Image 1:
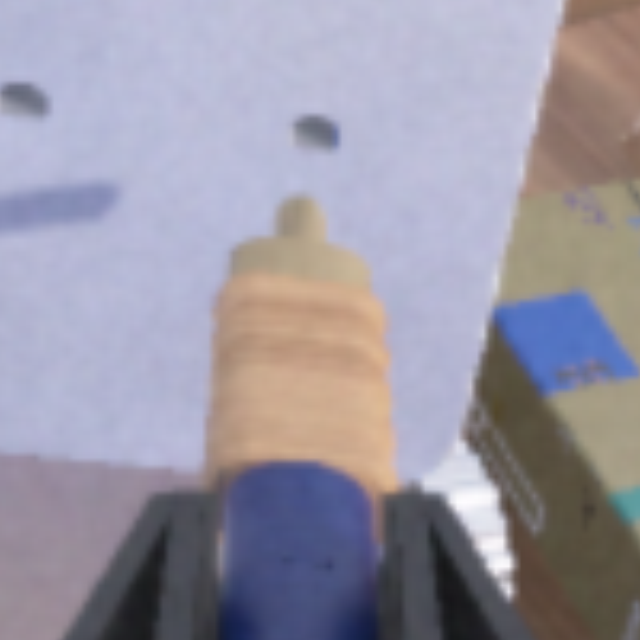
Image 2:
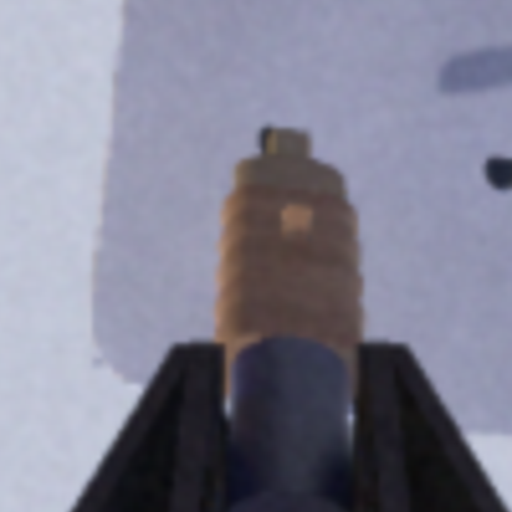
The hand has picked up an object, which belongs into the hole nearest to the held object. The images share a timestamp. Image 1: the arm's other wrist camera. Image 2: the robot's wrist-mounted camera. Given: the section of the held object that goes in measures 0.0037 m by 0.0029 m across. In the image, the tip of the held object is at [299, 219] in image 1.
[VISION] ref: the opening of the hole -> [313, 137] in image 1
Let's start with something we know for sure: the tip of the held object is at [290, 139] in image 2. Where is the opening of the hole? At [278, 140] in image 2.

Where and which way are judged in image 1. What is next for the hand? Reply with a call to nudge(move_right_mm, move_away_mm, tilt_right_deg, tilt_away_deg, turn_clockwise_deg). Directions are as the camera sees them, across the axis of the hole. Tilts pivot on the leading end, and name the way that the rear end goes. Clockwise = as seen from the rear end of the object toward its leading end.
nudge(1.0, -0.1, 0, 20, 0)
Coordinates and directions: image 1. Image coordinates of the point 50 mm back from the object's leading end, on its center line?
[299, 533]
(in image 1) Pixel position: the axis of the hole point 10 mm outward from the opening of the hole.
[313, 226]
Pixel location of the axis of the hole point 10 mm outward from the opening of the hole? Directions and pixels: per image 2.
[278, 140]
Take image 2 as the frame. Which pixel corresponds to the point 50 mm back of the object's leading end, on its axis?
[290, 394]
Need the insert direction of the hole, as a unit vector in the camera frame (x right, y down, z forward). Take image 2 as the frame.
[-0.03, -0.15, 0.99]
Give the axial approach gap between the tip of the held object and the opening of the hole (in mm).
9 mm
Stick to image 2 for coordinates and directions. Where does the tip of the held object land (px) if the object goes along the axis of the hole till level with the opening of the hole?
[289, 139]
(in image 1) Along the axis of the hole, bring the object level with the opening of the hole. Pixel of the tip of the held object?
[299, 137]
